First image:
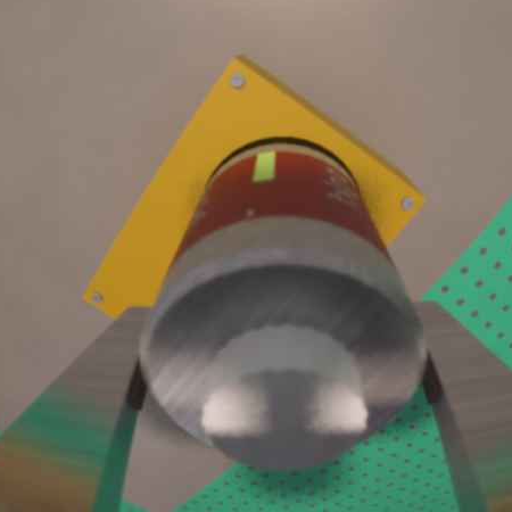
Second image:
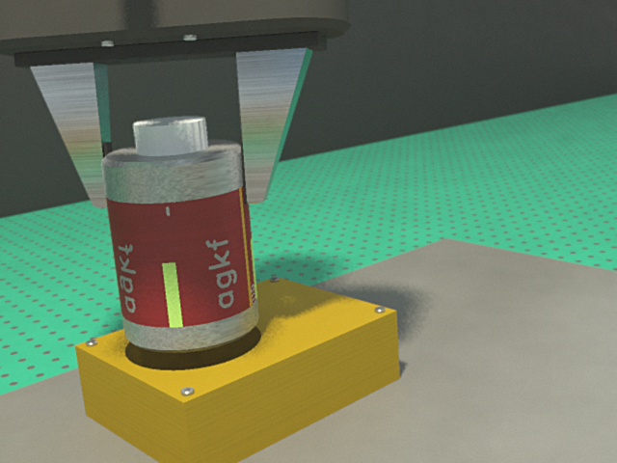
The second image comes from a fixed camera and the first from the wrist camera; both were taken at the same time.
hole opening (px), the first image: [282, 216]
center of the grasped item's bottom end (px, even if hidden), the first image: [281, 223]
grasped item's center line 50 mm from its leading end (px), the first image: [282, 303]
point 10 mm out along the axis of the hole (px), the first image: [282, 227]
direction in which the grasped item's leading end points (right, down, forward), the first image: [-0.03, -0.29, 0.96]
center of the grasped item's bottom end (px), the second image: [192, 327]
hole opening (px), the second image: [193, 341]
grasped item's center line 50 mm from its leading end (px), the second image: [180, 217]
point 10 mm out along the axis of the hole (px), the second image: [191, 320]
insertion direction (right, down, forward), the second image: [0.07, 0.96, 0.26]
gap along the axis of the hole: 6.7 mm
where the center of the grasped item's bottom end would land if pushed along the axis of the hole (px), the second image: [194, 341]
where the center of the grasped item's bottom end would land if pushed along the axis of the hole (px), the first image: [281, 216]

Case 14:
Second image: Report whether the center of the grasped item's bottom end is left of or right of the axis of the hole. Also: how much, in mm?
right, 0.3 mm

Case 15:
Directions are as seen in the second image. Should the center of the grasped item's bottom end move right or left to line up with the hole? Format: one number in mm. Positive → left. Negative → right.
0.3

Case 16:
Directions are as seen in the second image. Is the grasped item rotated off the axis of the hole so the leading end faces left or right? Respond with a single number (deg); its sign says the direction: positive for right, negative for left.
0
